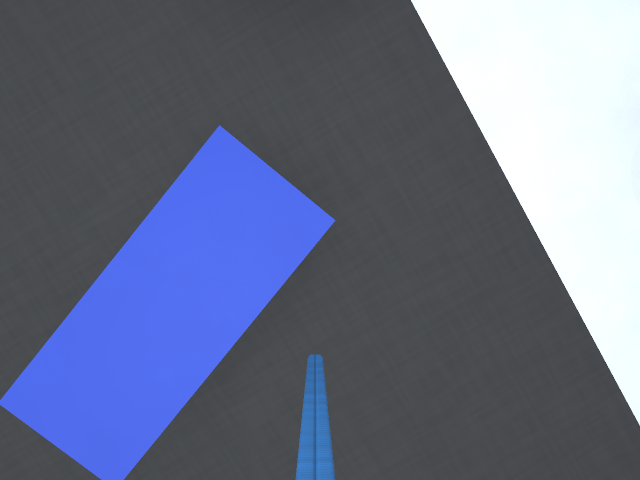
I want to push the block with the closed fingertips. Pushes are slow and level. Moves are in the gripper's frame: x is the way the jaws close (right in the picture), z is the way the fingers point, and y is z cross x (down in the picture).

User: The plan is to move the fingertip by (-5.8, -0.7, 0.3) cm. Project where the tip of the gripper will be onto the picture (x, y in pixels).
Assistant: (184, 341)

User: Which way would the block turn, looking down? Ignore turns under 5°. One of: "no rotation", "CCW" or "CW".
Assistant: CW
